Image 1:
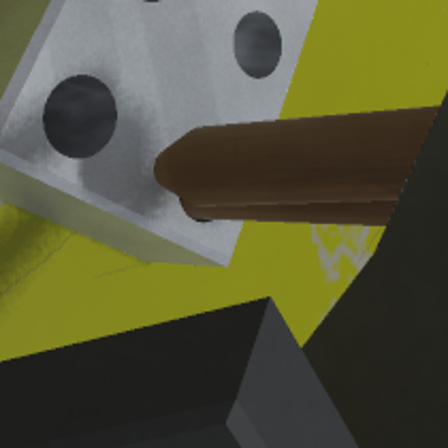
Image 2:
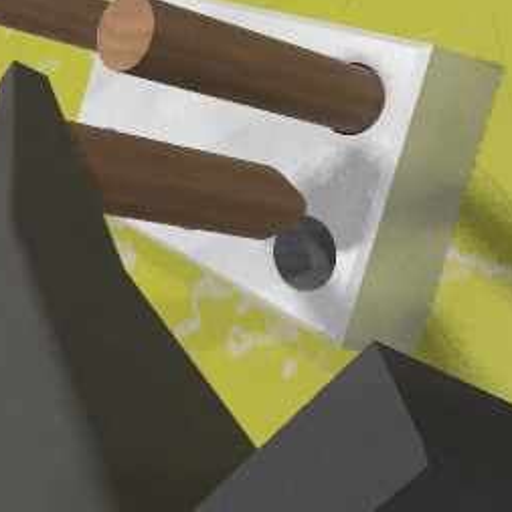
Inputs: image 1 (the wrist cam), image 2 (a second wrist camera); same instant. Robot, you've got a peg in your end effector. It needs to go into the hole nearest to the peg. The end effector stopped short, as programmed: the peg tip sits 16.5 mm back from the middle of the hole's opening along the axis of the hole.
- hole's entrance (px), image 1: [81, 116]
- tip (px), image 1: [169, 168]
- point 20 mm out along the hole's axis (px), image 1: [153, 113]
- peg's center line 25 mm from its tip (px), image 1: [271, 162]
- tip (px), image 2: [291, 207]
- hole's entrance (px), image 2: [303, 253]
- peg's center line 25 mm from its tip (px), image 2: [200, 190]
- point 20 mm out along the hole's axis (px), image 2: [241, 244]
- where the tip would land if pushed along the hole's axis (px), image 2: [341, 216]
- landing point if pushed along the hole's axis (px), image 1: [110, 168]

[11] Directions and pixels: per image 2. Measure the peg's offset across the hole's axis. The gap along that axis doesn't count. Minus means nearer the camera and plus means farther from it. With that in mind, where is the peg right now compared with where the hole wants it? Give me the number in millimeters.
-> -8.5 mm

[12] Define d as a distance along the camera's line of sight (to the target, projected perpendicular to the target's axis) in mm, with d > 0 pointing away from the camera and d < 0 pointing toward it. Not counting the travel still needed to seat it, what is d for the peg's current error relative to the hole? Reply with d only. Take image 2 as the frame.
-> -8.5

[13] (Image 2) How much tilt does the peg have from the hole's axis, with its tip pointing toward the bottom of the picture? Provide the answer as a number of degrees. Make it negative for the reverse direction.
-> 1

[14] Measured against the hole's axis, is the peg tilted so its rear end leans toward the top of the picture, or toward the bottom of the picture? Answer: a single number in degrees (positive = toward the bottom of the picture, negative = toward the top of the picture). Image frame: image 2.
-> -1

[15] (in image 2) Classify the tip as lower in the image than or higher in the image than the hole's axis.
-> higher

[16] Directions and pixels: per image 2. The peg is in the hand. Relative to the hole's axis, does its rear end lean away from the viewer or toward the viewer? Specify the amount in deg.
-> 3° away

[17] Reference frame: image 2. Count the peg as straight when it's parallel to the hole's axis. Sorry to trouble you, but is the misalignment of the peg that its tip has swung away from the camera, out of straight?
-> No

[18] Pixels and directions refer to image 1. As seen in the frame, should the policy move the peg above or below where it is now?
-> Above

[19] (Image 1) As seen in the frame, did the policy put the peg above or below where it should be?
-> Below
